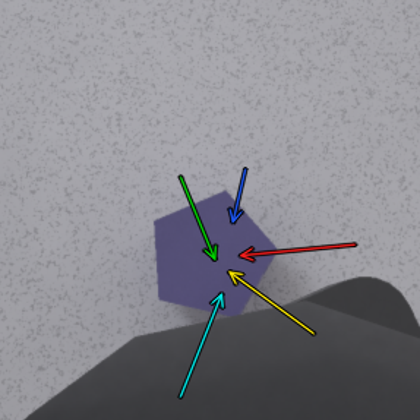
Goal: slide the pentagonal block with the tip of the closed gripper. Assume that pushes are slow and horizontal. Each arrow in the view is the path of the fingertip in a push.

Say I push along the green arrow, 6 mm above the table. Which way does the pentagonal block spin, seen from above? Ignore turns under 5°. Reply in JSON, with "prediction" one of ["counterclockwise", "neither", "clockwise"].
{"prediction": "neither"}
